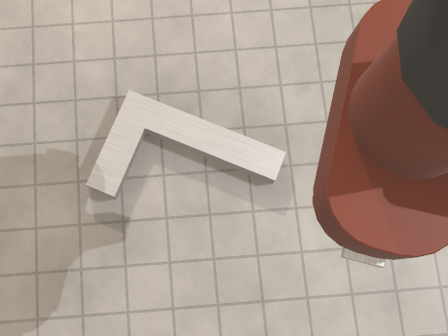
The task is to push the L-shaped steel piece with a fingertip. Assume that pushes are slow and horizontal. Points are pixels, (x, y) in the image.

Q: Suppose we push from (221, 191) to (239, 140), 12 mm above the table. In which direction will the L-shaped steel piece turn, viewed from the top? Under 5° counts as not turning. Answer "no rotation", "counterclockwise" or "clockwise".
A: counterclockwise
